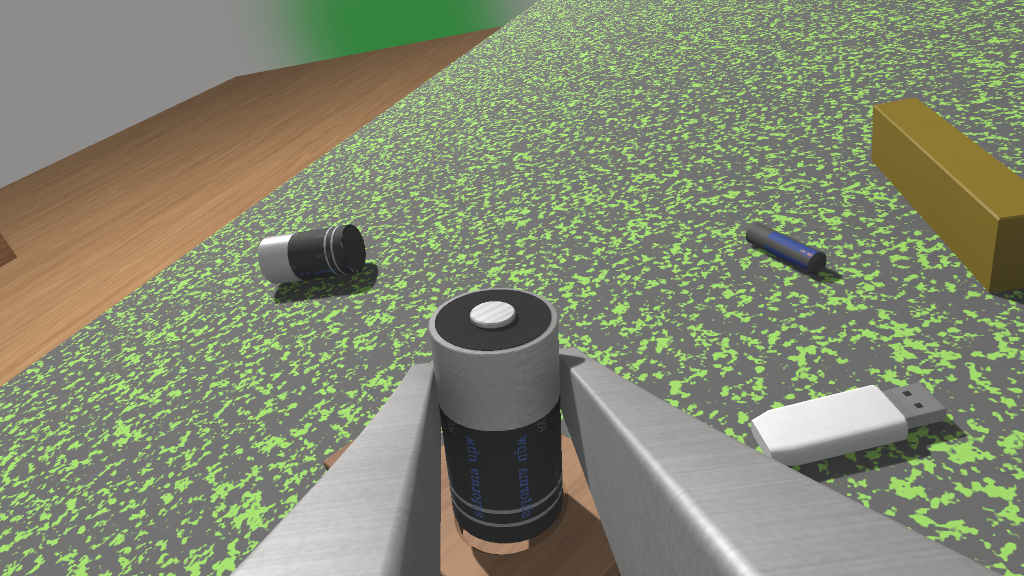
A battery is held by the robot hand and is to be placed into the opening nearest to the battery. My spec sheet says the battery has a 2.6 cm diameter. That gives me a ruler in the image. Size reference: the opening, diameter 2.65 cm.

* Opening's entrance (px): [510, 504]
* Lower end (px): [507, 500]
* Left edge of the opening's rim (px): [458, 524]
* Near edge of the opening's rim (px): [525, 547]
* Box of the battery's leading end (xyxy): [452, 461, 562, 544]
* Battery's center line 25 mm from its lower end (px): [501, 416]
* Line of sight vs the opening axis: 43.3 degrees
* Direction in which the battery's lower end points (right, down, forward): [0.06, 0.88, 0.47]
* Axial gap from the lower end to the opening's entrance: 3.8 mm
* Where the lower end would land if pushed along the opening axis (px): [511, 510]

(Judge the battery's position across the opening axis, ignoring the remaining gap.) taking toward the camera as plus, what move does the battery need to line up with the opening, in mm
-1.9 mm
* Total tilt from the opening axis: 10.7 degrees
